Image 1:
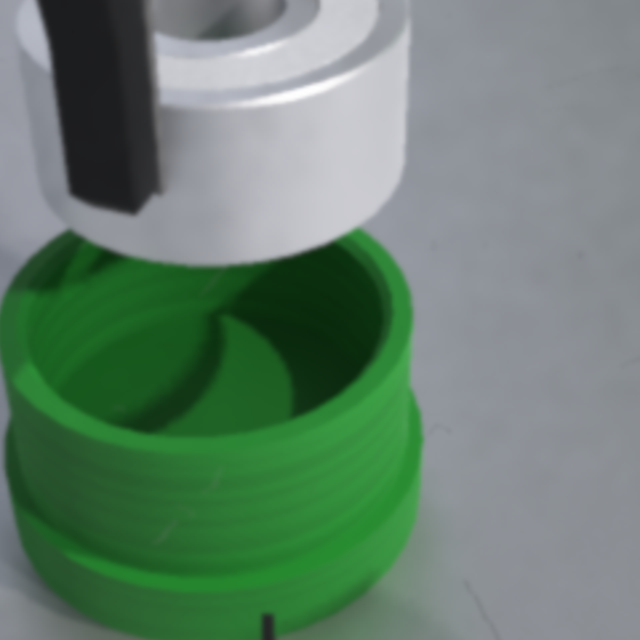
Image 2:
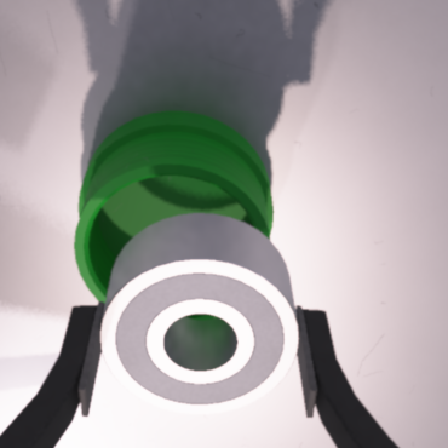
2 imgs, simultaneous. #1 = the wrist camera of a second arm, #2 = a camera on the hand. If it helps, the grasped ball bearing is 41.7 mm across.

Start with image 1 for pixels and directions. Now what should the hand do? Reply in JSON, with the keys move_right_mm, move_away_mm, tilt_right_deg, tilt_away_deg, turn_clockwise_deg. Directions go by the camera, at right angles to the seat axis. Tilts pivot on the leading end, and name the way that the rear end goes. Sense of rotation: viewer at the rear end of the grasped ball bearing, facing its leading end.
{"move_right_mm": -3.0, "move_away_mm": -6.4, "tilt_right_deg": 0, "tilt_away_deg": 0, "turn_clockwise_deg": 0}
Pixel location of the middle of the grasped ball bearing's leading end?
(220, 155)
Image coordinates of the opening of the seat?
(204, 306)
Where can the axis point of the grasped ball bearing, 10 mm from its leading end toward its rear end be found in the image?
(215, 78)
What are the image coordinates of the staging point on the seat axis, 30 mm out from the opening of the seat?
(188, 82)
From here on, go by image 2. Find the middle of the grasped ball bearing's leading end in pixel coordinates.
(201, 292)
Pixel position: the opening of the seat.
(174, 254)
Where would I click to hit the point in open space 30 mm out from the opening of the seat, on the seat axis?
(168, 327)
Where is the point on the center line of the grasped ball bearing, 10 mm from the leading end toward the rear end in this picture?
(201, 318)
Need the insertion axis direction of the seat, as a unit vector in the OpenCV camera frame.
[-0.06, -0.57, 0.82]
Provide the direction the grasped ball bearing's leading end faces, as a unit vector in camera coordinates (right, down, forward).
[-0.06, -0.57, 0.82]
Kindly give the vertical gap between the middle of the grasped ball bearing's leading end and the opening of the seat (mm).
16.7
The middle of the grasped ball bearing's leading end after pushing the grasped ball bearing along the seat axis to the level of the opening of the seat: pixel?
(202, 255)
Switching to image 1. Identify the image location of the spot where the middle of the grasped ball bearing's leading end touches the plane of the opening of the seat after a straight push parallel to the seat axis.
(226, 272)
